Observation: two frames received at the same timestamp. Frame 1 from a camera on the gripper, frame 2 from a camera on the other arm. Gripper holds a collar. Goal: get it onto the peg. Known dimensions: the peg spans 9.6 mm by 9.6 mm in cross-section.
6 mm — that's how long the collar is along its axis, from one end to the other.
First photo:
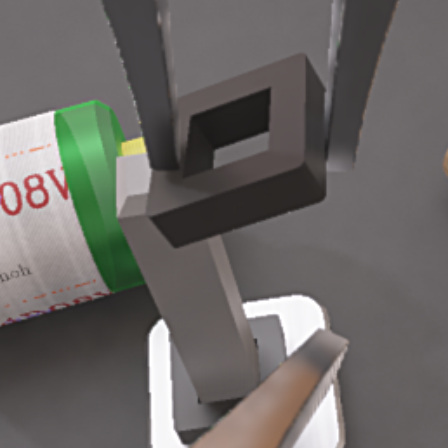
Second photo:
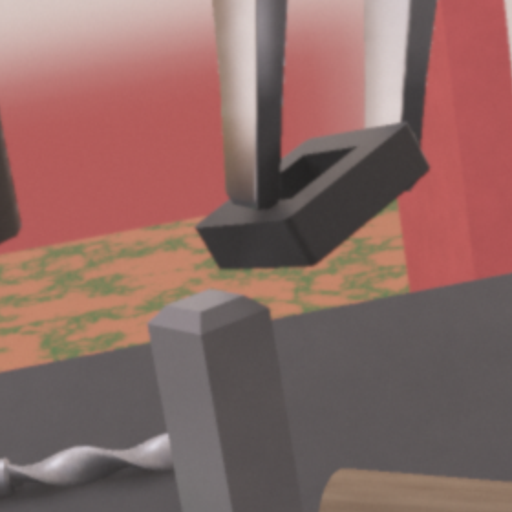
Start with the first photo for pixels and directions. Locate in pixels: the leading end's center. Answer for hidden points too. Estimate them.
(252,167)

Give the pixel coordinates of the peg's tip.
(151,172)

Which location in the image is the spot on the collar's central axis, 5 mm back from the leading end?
(231,137)

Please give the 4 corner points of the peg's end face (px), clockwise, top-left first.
(126,157), (175,149), (177,188), (127,195)

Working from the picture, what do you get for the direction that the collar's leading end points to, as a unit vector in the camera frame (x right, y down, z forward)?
[0.39, 0.59, 0.71]

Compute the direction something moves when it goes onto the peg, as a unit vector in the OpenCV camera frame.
[0.08, 0.53, 0.84]

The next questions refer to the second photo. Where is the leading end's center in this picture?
(323,221)

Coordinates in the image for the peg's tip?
(205,300)

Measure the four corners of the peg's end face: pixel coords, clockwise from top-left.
(166,305), (209,289), (244,294), (200,311)

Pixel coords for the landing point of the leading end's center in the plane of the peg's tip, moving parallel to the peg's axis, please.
(330,272)

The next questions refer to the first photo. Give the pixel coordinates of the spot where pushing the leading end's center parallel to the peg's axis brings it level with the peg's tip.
(259,197)

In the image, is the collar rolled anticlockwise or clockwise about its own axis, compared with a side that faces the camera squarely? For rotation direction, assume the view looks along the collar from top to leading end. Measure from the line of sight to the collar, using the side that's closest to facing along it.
Clockwise

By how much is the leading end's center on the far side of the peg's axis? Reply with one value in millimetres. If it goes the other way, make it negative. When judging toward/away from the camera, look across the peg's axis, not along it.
-8.6

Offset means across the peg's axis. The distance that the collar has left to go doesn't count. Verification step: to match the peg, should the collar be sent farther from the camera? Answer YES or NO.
YES

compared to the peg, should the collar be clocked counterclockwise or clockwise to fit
counterclockwise

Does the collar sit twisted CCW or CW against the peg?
It sits twisted 5° CW.

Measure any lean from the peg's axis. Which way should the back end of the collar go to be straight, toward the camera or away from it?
Toward the camera, by 13°.

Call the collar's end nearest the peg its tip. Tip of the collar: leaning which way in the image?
Right

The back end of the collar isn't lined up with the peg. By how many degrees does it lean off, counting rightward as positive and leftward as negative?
-16°

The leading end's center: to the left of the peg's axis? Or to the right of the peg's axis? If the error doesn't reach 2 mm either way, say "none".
Right

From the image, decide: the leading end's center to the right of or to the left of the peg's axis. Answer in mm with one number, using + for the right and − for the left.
11.3

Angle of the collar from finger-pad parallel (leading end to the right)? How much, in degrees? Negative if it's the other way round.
27
